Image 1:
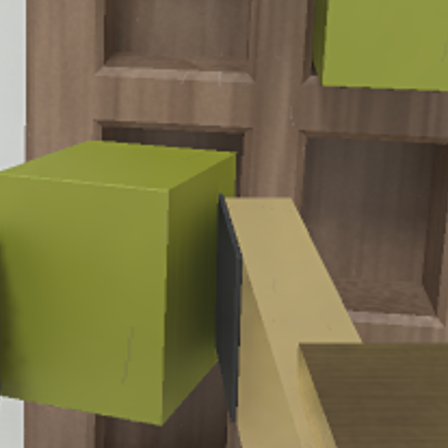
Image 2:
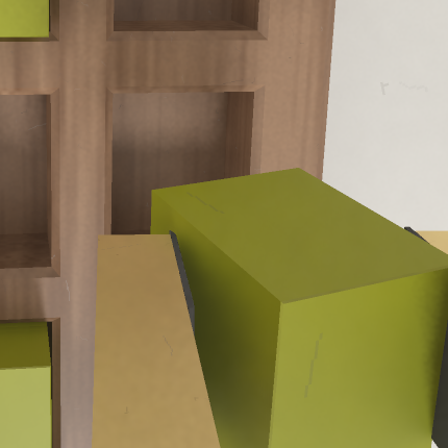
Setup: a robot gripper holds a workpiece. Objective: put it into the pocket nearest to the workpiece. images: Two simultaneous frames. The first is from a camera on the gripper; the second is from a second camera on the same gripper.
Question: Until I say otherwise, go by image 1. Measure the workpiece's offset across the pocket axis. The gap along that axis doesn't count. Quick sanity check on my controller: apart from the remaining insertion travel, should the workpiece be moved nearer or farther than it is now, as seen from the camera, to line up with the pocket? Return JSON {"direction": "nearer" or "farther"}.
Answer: {"direction": "farther"}
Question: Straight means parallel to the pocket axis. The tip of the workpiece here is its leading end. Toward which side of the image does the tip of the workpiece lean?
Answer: Right
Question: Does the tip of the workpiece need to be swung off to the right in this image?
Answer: No.
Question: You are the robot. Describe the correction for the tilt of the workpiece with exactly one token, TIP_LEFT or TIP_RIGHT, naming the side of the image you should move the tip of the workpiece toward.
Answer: TIP_LEFT
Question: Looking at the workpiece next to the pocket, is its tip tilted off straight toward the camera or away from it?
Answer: Its tip is tilted off away from the camera.
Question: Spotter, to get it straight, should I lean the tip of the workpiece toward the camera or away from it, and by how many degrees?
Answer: Toward the camera, 2°
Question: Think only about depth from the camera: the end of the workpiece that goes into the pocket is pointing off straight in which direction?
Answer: Away from the camera
